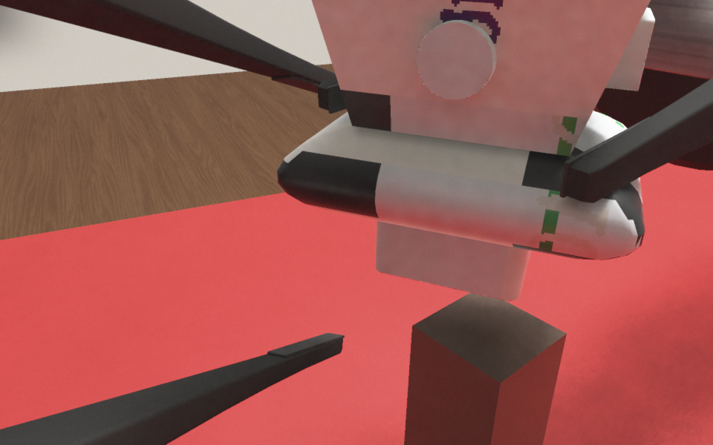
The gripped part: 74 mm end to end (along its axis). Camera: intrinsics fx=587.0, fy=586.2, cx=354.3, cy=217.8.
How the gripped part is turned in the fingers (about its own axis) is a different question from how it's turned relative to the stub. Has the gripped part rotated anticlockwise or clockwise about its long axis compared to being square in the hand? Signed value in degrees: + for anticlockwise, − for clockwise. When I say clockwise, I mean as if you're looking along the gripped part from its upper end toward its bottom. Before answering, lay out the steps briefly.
Across its bottom, its midline runs from [394, 239] to [527, 266]
Square in the fingers, that would run from [409, 228] to [514, 281]
So it's rolled about 27° anticlockwise
Final answer: 27

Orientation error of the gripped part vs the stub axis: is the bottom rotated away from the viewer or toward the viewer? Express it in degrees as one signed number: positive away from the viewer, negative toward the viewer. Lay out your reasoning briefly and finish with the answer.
Bottom at [458, 252]
30 mm back along its center line: [475, 96]
If it were straight, that would be at [474, 96]
The difference has a component of 0.2 px toward the viewer
At about 1.59 px/mm, that's 0.2 / 1.59 = 0.1 mm
Its upper end leans asin(0.1 / 30) = 0° that way
Final answer: 0

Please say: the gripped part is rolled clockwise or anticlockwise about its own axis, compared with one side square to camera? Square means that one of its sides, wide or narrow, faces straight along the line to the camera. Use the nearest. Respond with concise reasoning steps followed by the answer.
Across its bottom, its midline runs from [394, 239] to [527, 266]
Square to the camera, that would run from [391, 244] to [527, 260]
So it's rolled about 9° clockwise
Final answer: Clockwise

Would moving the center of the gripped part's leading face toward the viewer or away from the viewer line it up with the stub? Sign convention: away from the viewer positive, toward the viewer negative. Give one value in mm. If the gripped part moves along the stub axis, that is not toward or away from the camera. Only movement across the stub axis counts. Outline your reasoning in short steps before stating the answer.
Bottom at [458, 252], stub at [488, 329]
Gap along the axis ≈ 15.7 mm
Pushed straight on, it lands at [451, 319]
Its miss has a component of 3.6 px away from the viewer
Scale that way ≈ 3.0 px/mm
Offset = 3.6 / 3.0 = 1.2 mm
Final answer: -1.2

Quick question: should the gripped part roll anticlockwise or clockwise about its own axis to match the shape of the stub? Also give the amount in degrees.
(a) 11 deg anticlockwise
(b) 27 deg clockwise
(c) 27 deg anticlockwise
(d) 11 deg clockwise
b

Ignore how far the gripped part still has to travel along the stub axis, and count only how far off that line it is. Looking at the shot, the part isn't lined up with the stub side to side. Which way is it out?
Left

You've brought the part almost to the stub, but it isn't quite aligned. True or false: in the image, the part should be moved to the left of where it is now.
False

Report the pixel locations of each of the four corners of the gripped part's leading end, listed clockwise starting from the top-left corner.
[412, 212], [535, 235], [517, 304], [371, 271]

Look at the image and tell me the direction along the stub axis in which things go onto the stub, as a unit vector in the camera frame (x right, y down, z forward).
[-0.01, 0.89, 0.45]

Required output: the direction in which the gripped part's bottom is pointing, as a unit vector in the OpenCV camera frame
[-0.02, 0.89, 0.46]

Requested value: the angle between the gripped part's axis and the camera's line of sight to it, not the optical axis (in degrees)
60 deg
